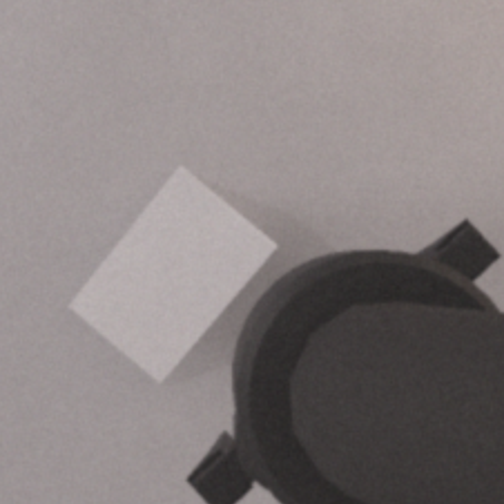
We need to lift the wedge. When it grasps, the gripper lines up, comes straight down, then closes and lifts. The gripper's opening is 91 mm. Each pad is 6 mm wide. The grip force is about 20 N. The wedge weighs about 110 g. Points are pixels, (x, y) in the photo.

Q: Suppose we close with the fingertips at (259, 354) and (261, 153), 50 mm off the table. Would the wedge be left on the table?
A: Yes
